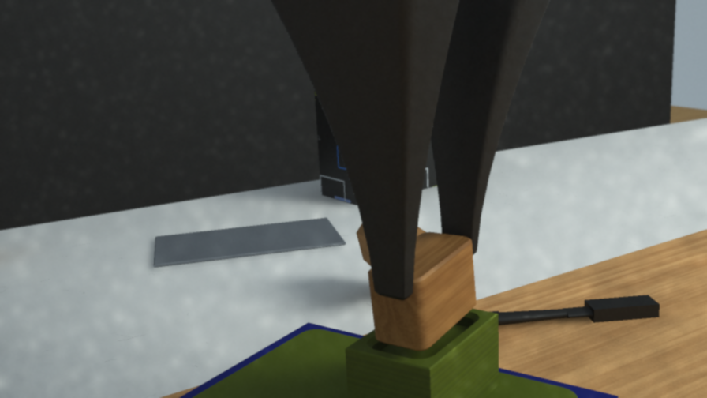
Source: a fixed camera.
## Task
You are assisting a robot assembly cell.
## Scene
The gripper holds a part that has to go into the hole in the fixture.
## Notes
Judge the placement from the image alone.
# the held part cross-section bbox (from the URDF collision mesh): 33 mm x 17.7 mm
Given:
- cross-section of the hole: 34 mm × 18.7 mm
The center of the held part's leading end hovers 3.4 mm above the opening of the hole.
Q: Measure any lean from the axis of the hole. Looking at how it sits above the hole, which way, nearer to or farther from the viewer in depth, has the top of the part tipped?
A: Toward the viewer
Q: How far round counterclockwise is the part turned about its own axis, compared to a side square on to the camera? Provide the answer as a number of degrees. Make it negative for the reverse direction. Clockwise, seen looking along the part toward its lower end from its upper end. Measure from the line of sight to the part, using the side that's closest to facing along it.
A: -33
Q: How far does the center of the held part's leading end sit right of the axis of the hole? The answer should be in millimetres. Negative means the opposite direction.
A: 0.9
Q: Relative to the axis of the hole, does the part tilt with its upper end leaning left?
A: yes
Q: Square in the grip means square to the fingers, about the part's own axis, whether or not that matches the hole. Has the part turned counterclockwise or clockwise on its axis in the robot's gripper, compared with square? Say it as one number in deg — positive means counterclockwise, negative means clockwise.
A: -1
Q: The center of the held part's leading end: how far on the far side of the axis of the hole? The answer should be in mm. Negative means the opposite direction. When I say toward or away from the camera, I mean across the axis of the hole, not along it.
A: -2.1
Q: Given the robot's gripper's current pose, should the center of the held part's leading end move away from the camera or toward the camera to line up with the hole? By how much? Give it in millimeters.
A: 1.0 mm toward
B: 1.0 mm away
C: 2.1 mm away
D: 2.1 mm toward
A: C
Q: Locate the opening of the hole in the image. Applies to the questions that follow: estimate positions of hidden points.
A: [424, 329]
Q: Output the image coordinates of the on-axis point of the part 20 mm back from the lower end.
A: [421, 258]
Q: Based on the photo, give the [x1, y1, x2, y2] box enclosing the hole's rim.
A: [366, 304, 478, 358]
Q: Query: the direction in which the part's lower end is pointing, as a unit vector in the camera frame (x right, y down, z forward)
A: [0.12, 0.94, 0.31]
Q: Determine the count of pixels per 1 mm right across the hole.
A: 3.4
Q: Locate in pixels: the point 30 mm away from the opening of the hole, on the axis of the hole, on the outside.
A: [421, 232]
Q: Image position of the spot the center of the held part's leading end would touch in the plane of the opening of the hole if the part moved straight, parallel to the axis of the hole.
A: [427, 332]
